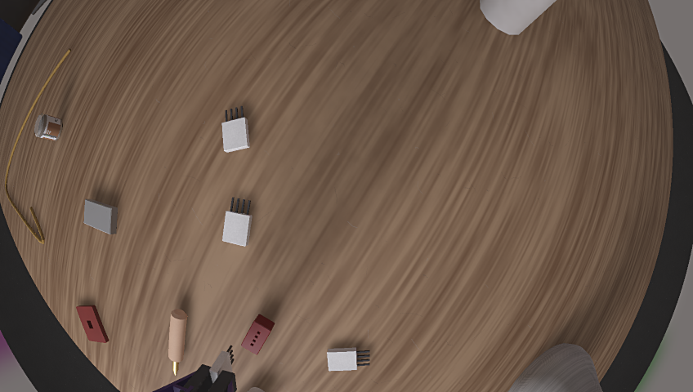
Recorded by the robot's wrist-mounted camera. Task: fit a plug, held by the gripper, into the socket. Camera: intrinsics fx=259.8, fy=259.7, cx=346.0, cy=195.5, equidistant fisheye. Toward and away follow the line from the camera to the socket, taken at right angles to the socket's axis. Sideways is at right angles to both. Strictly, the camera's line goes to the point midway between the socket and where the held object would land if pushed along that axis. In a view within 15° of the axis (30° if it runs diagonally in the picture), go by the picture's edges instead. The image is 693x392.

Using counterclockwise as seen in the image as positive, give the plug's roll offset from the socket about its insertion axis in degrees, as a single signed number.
25

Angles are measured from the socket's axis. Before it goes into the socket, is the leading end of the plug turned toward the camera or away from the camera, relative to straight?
toward

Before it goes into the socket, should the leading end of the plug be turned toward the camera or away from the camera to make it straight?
away

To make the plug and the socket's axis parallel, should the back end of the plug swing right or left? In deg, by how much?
Left, 3°

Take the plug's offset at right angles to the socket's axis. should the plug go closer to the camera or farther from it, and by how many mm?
closer to the camera, 12 mm
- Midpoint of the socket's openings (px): (255, 338)
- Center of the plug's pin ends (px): (232, 352)
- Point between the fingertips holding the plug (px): (219, 377)
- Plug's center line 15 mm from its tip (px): (223, 368)
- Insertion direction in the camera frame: [-0.03, 0.02, 1.00]
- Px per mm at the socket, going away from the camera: 1.3
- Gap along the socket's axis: 10 mm
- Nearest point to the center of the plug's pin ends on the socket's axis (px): (250, 347)
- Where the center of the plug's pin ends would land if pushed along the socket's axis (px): (238, 344)
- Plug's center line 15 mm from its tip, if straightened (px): (222, 366)
